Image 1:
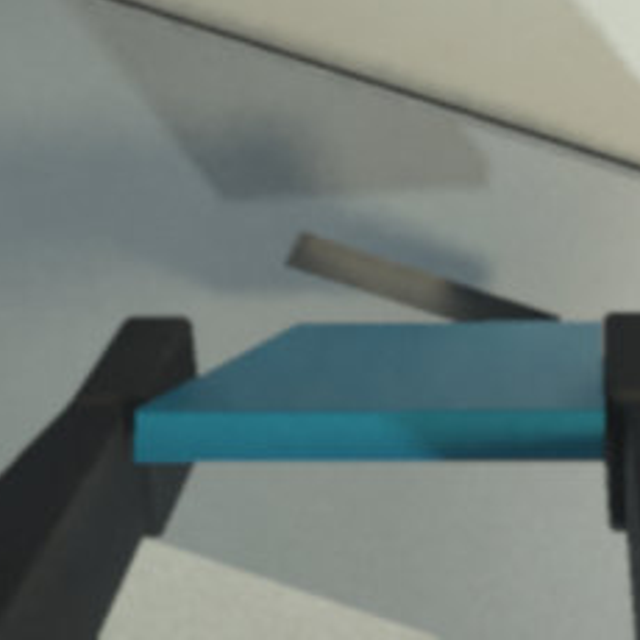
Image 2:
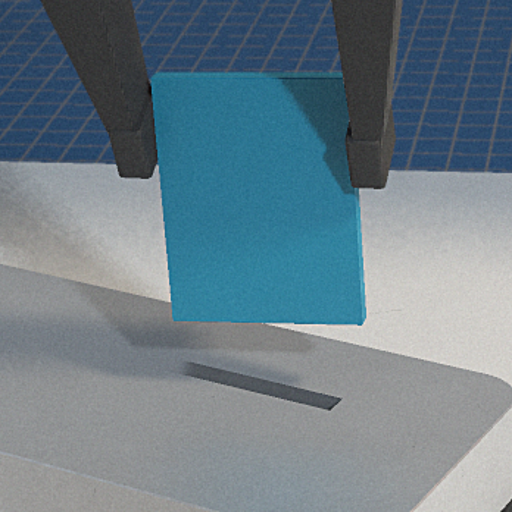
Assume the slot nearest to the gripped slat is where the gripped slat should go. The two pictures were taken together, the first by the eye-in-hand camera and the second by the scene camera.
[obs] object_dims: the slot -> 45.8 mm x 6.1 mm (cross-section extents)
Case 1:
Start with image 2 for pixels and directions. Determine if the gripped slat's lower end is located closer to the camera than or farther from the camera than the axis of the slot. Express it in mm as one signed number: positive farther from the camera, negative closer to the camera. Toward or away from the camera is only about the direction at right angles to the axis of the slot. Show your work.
Leading end at (269, 319), slot at (251, 383)
Gap along the axis ≈ 19.0 mm
Pushed straight in, it lands at (273, 392)
Its miss has a component of 10.3 px closer to the camera
Scale that way ≈ 2.08 px/mm
Offset = 10.3 / 2.08 = 5.0 mm
Final answer: -5.0
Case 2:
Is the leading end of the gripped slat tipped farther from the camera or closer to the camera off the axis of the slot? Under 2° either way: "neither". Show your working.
If it were straight, the gripped slat would be seen about 63° from end-on
It's seen about 67° from end-on
Its back end leans 67 - 63 = 4° farther from the camera, so its leading end points closer to the camera
Final answer: closer
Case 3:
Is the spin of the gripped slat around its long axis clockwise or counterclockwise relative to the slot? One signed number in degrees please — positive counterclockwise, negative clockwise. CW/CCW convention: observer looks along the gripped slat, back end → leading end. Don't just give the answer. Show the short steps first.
Across its leading end, its midline runs from (175, 317) to (364, 321)
Matched to the slot, that would run from (188, 305) to (353, 334)
So it's rolled about 18° counterclockwise
Final answer: 18
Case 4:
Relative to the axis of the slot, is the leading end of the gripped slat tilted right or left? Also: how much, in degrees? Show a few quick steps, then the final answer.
Leading end at (269, 319)
50 mm back along its center line: (253, 110)
If it were straight, that would be at (257, 115)
The difference has a component of 3.9 px left
At about 4.57 px/mm, that's 3.9 / 4.57 = 0.9 mm
Its back end leans asin(0.9 / 50) = 1° that way, so its leading end points right
Final answer: right, 1°
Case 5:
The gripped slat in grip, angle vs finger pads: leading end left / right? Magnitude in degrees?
right, 2°
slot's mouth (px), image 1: (422, 290)
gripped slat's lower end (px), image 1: (448, 338)
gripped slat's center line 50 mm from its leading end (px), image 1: (383, 416)
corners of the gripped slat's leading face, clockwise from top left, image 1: (298, 322), (600, 321), (600, 354), (297, 355)
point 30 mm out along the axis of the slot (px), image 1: (395, 329)
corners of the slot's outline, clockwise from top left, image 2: (162, 369), (176, 358), (343, 398), (329, 410)
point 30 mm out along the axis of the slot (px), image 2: (244, 268)
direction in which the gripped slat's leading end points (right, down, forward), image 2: [0.05, 0.95, 0.32]
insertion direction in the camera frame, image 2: [0.02, 0.92, 0.38]
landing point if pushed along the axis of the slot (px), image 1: (460, 312)
